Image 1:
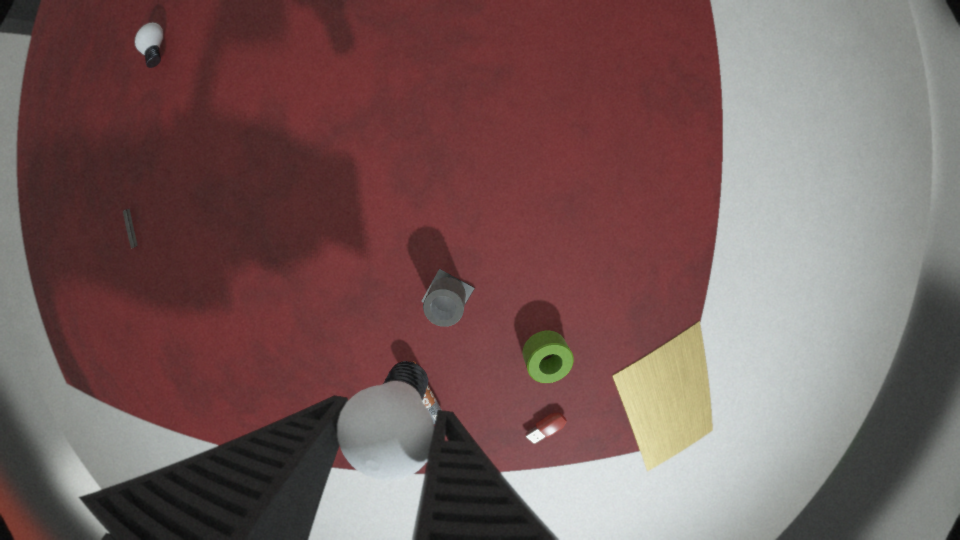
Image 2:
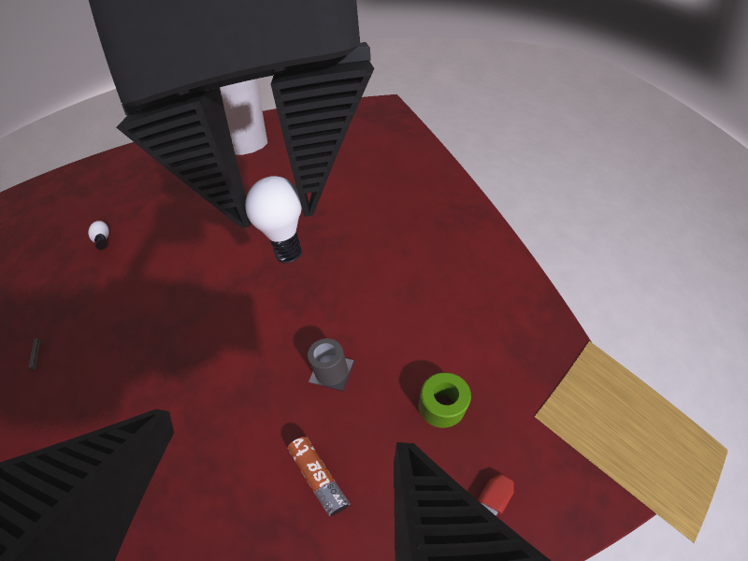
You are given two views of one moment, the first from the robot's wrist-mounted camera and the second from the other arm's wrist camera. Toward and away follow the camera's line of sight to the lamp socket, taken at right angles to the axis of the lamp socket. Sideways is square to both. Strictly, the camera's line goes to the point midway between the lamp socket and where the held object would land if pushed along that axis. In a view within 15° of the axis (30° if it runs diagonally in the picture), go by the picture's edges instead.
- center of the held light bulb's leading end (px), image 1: (408, 377)
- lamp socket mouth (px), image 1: (443, 308)
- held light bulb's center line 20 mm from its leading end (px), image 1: (394, 411)
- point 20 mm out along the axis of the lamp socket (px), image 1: (438, 322)
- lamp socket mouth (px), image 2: (324, 352)
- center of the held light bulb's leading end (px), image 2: (289, 254)
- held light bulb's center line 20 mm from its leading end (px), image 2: (279, 222)
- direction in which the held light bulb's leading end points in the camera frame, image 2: [0.10, 0.72, 0.68]
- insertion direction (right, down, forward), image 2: [0.08, 0.70, 0.71]
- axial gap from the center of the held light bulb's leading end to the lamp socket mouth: 81.4 mm
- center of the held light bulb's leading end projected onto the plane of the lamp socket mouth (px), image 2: (319, 346)
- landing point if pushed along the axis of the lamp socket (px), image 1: (438, 298)
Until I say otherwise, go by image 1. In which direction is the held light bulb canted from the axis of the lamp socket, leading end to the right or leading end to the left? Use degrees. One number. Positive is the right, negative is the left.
1
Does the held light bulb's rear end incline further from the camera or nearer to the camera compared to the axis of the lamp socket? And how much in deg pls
2° nearer
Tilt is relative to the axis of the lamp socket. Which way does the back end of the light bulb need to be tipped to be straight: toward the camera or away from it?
The back end needs to be tipped away from the camera.
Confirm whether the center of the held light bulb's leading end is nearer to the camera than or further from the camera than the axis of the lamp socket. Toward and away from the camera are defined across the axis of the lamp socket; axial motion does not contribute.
nearer
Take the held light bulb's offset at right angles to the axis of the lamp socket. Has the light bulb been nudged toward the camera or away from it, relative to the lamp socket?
Toward it
